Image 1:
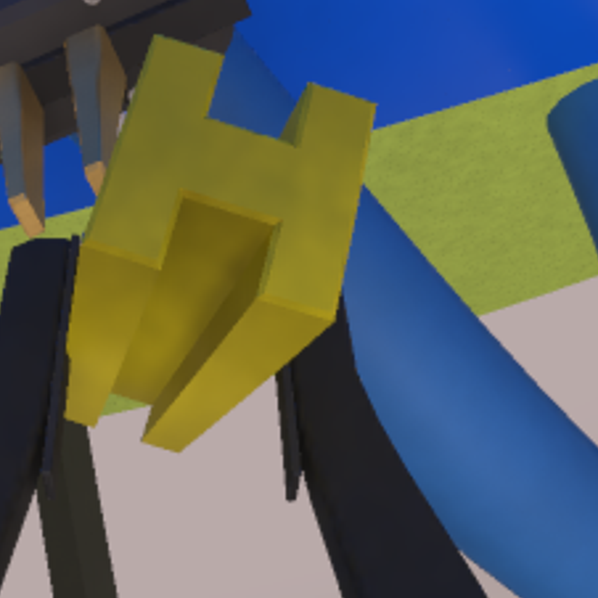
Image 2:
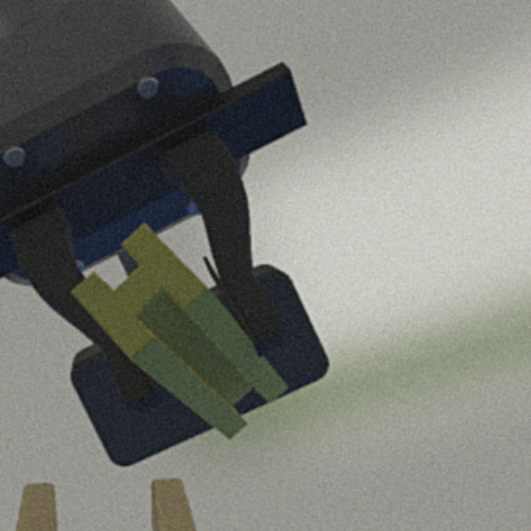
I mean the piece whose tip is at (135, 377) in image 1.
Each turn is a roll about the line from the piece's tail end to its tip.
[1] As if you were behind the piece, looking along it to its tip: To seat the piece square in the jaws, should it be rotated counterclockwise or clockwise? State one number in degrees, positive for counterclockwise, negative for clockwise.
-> 15

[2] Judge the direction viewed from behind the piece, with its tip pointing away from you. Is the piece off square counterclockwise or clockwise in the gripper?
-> Clockwise

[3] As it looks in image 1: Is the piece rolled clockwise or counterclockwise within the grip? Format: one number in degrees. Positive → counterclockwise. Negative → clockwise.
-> -15

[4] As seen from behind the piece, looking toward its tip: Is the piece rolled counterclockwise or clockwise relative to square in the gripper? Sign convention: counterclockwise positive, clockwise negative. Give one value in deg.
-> -15

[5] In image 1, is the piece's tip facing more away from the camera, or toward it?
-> Away
